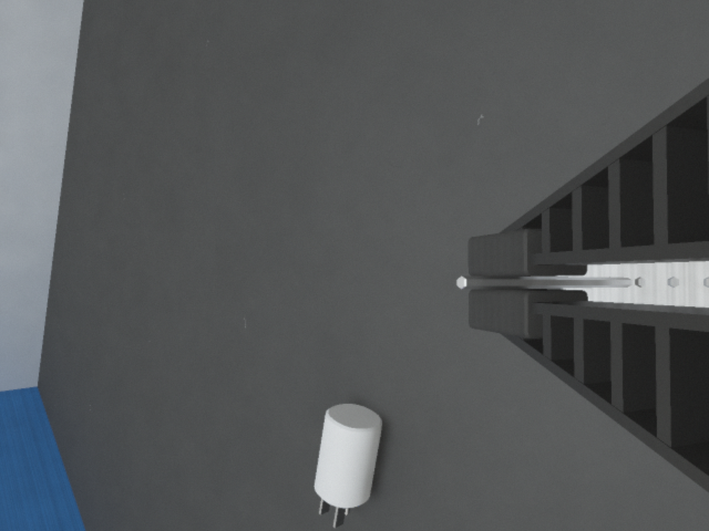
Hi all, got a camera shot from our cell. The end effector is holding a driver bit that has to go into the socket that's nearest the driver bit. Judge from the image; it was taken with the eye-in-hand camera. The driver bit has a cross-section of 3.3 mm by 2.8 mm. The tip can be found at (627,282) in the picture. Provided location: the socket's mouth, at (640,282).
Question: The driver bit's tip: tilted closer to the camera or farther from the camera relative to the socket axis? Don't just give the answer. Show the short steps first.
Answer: Tip at (627,282)
50 mm back along its center line: (531,282)
If it were straight, that would be at (562,284)
The difference has a component of 31.7 px farther from the camera
At about 3.69 px/mm, that's 31.7 / 3.69 = 8.6 mm
Its back end leans asin(8.6 / 50) = 10° that way, so its tip points closer to the camera
So: closer

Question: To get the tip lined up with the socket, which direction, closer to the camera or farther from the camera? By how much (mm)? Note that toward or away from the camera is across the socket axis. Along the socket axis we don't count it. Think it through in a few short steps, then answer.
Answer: Tip at (627,282), socket at (640,282)
Gap along the axis ≈ 17.3 mm
Pushed straight in, it lands at (644,281)
Its miss has a component of 4.3 px closer to the camera
Scale that way ≈ 3.14 px/mm
Offset = 4.3 / 3.14 = 1.4 mm
So: farther, 1.4 mm

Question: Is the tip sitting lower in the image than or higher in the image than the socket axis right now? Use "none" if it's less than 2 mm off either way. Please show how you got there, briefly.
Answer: Tip at (627,282), socket at (640,282)
Gap along the axis ≈ 17.3 mm
Pushed straight in, it lands at (644,281)
Its miss has a component of 0.1 px up in the image
Scale that way ≈ 2.83 px/mm
Offset = 0.1 / 2.83 = 0.0 mm
So: none

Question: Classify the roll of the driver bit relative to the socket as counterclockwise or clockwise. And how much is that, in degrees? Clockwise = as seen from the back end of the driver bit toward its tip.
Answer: Unclear from this view: somewhere between 16 degrees clockwise and 13 degrees counterclockwise. I'd look again from closer, or from another side.

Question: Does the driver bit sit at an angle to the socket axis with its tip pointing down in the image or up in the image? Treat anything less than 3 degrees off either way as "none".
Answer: none
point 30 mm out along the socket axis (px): (609,283)
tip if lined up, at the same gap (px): (623,282)
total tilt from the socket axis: 10 degrees
